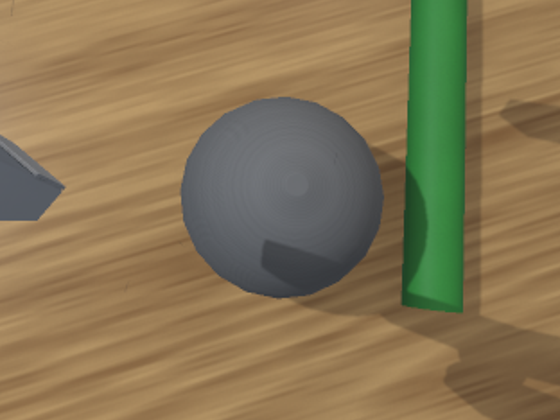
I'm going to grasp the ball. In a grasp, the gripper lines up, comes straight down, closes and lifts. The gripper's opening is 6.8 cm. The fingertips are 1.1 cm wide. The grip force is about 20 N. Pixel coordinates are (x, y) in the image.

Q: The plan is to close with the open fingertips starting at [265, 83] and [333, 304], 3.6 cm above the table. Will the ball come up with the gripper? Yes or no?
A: Yes
